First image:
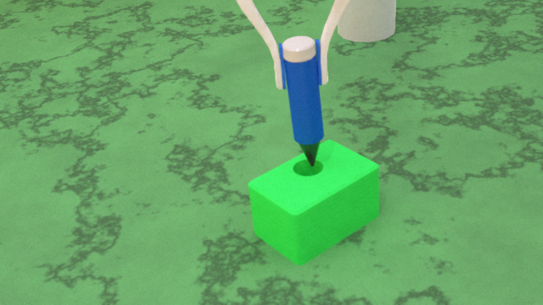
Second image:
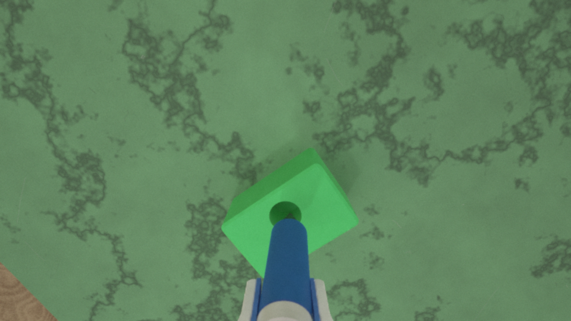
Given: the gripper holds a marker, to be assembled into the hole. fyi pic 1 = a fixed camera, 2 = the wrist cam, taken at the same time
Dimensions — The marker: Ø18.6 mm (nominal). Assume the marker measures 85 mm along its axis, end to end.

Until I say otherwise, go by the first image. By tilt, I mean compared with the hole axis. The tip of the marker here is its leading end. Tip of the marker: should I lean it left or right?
Left.
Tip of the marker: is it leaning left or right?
Right.
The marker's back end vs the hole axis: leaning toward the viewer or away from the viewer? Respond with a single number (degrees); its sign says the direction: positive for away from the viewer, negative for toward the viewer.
-1
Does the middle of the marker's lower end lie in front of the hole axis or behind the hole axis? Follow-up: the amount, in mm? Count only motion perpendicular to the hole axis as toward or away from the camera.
1.4 mm behind
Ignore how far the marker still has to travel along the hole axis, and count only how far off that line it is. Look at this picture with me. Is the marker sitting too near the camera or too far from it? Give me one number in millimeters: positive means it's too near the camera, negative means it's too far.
-1.4 mm
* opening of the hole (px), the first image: (308, 167)
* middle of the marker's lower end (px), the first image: (312, 165)
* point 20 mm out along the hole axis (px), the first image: (306, 140)
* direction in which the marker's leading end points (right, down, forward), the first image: [0.13, 0.82, 0.55]
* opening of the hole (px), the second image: (285, 216)
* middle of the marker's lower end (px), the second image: (290, 214)
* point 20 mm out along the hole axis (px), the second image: (285, 233)
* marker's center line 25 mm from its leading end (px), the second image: (289, 237)
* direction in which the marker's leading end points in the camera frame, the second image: [0.04, -0.29, 0.96]
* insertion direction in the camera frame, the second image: [0.00, -0.28, 0.96]
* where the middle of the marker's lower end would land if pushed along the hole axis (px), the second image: (290, 214)
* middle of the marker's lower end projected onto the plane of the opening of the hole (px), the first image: (312, 166)
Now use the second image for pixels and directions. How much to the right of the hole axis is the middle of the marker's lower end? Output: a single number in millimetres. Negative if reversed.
2.9
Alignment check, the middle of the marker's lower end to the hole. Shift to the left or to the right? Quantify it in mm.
2.9 mm left
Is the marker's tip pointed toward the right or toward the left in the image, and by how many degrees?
Toward the right, 2°
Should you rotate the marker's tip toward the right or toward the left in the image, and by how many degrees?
Toward the left, 2°
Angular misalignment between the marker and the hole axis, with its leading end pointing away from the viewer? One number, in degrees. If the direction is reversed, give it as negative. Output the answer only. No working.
-1
